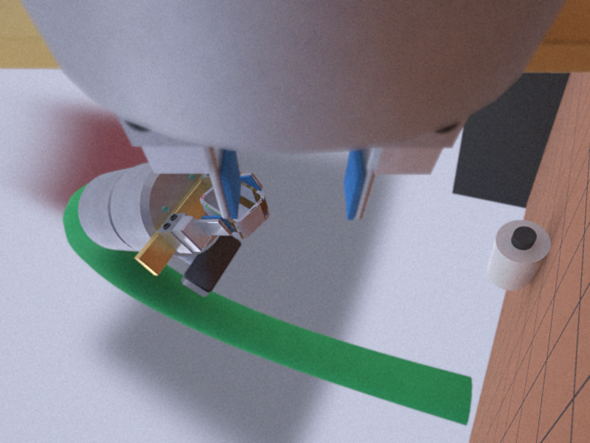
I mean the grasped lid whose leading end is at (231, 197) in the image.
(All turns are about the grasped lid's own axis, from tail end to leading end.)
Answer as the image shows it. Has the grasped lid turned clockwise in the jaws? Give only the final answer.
Yes
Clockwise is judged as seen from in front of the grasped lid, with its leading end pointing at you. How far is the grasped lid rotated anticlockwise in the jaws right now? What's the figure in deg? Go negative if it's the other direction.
-15
